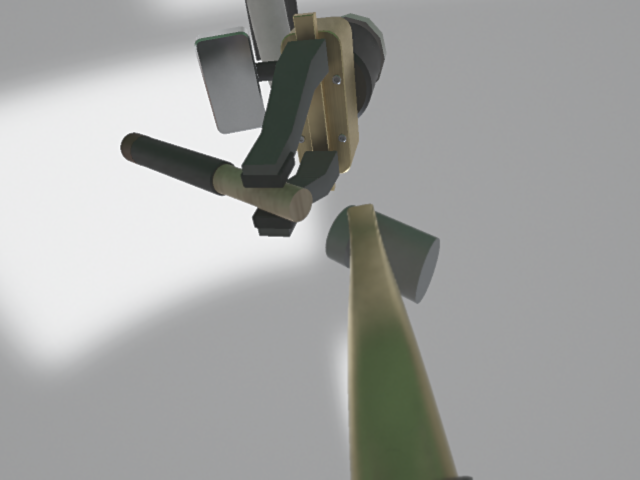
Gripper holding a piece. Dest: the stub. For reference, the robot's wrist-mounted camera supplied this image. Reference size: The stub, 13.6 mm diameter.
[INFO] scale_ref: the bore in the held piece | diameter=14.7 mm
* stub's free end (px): [301, 205]

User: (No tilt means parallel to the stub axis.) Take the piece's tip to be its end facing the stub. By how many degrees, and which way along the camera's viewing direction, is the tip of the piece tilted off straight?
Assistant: 6.9° toward the camera
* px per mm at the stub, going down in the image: 2.6

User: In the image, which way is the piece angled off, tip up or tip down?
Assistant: Tip up

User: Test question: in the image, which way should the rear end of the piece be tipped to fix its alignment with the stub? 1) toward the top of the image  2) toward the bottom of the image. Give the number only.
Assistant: 1
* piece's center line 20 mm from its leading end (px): [389, 254]
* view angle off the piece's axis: 65.5°
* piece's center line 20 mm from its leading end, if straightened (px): [388, 249]
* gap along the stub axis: 0.0195 m
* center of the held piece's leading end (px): [342, 232]
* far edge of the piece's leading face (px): [353, 235]

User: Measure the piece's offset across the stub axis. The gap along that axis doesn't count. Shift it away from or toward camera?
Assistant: Toward

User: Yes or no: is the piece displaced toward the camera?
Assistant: No

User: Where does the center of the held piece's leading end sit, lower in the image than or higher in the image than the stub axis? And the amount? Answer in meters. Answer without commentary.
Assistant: 0.0042 m lower

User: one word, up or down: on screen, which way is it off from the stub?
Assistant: down
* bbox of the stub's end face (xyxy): [289, 188, 312, 222]
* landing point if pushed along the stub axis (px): [302, 217]
